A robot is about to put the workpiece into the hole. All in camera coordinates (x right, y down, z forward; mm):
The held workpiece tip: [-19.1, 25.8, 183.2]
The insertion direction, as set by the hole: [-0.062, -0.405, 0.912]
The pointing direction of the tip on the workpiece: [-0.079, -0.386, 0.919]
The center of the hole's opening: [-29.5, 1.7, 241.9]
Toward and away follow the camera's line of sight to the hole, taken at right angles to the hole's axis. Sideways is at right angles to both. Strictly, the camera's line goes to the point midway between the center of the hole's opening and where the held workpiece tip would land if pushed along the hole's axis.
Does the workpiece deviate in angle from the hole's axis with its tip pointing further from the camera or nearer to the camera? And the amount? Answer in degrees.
1° further
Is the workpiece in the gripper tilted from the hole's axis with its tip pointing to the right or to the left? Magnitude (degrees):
1° left
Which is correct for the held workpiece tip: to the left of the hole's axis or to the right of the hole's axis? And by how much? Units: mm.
6 mm right
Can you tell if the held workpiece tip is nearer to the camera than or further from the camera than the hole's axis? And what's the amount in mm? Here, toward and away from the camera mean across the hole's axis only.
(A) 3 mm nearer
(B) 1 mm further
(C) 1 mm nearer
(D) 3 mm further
A
